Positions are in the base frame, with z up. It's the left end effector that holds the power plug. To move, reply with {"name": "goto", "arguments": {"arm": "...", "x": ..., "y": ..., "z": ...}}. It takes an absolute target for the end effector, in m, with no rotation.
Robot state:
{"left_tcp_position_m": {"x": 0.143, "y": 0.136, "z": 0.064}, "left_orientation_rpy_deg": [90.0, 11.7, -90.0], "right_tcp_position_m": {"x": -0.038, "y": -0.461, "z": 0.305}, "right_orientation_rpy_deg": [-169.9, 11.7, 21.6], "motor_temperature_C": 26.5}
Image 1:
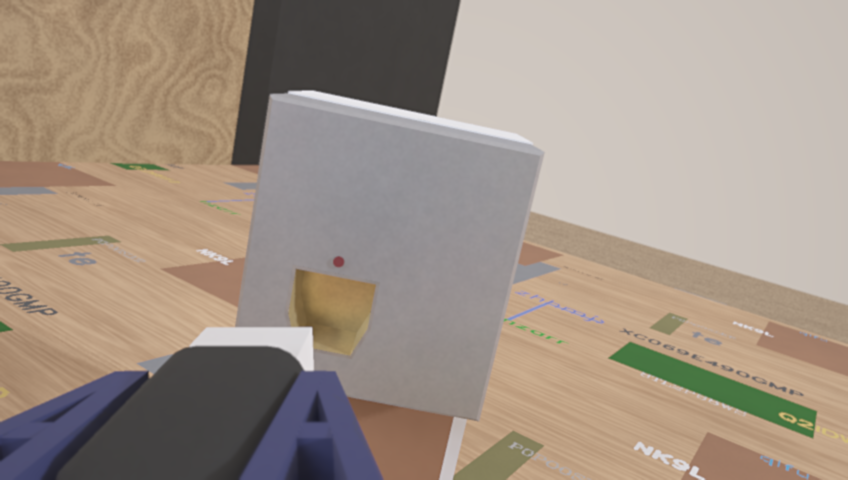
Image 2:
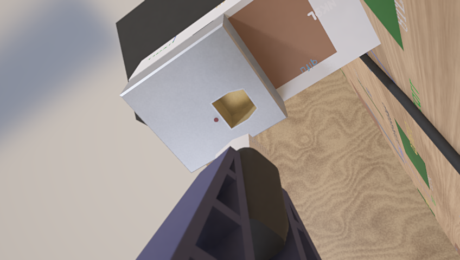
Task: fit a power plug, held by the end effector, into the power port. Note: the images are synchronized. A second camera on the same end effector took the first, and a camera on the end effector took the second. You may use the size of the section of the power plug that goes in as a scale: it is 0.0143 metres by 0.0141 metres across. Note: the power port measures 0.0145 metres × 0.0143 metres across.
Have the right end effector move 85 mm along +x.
{"name": "goto", "arguments": {"arm": "right", "x": 0.047, "y": -0.461, "z": 0.305}}
